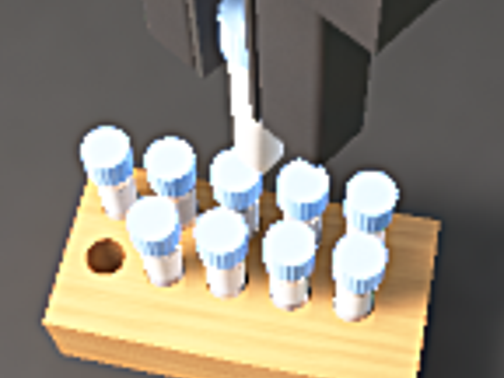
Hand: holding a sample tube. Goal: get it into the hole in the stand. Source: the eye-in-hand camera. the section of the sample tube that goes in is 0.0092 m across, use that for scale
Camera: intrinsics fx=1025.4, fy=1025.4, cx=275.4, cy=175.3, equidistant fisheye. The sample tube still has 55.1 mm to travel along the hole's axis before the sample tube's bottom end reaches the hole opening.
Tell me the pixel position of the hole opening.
(105, 256)
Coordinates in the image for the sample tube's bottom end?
(260, 169)
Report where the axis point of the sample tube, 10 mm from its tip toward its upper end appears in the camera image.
(259, 142)
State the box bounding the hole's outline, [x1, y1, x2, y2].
[85, 238, 125, 275]
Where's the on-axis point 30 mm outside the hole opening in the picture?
(84, 201)
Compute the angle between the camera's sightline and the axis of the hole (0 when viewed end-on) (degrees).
26.4
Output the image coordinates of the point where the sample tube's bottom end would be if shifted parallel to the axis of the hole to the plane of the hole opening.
(266, 279)
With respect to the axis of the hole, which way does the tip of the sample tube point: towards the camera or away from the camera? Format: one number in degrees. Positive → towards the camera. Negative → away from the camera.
1.0
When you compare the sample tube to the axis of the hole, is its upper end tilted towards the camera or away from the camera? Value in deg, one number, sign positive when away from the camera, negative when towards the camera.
1.0
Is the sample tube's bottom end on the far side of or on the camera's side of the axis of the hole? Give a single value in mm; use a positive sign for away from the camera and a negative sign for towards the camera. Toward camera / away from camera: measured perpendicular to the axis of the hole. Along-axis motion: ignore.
-15.8
